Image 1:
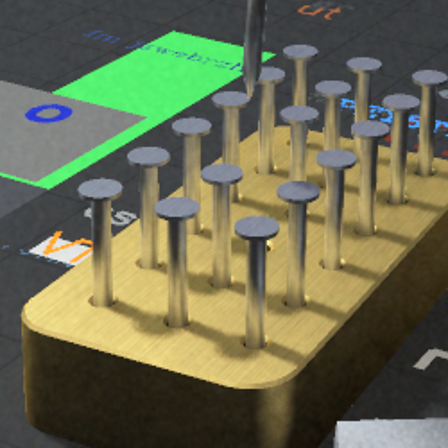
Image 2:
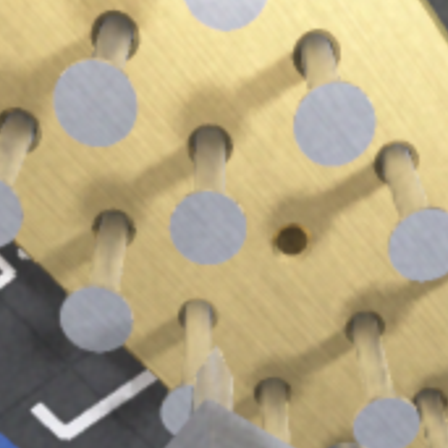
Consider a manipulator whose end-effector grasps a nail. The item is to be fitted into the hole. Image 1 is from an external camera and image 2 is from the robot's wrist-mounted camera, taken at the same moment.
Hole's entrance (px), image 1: (261, 245)
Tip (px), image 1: (249, 97)
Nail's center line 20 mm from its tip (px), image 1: (256, 11)
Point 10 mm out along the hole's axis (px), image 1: (261, 207)
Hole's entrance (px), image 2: (292, 243)
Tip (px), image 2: (216, 348)
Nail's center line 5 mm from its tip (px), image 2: (214, 374)
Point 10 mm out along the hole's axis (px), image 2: (296, 274)
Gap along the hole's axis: 43 mm
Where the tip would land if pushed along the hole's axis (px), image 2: (217, 193)
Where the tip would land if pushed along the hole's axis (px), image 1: (247, 273)

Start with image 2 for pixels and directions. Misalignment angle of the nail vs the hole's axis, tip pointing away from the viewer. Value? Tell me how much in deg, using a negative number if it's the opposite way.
-3

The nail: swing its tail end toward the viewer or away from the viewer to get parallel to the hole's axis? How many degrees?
Toward, 3°

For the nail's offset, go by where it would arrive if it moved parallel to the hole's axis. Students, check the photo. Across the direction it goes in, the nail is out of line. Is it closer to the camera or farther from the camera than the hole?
Closer

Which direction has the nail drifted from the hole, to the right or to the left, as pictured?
It has drifted to the left.

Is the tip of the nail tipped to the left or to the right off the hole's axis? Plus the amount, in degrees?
Right, 3°
